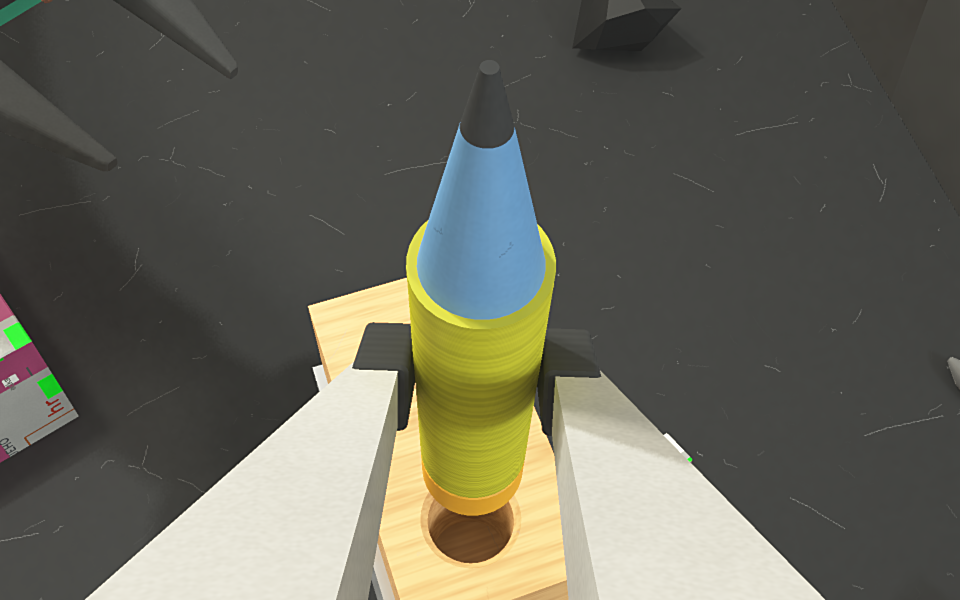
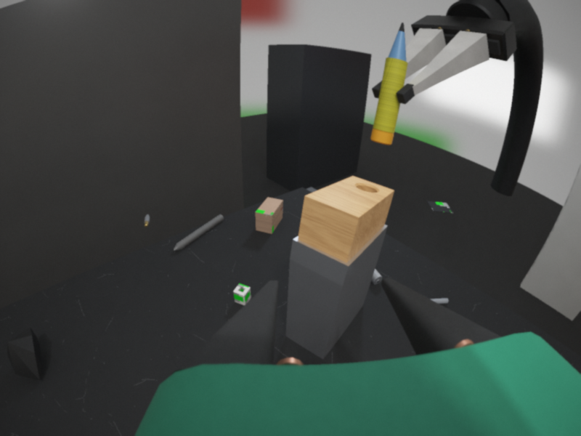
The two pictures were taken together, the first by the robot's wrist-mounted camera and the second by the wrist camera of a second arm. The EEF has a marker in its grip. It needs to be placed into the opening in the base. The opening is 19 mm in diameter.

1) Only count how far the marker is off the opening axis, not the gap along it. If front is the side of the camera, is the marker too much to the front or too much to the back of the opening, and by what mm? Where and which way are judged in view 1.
Too much to the front, 5 mm.
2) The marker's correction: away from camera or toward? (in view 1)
Away from the camera.
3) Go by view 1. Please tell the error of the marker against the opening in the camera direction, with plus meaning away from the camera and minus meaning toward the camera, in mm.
-5 mm
